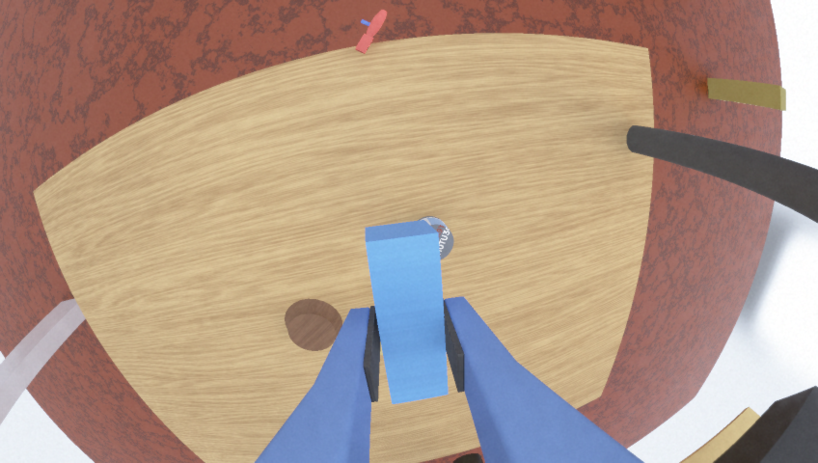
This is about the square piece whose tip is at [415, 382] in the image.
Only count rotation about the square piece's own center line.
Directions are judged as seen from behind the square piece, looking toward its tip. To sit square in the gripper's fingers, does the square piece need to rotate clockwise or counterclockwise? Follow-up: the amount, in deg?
5 degrees clockwise
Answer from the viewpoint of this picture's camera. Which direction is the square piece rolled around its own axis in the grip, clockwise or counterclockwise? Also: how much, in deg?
5 degrees counterclockwise
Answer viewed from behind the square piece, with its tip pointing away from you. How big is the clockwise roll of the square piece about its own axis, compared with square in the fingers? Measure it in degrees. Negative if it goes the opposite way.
-5
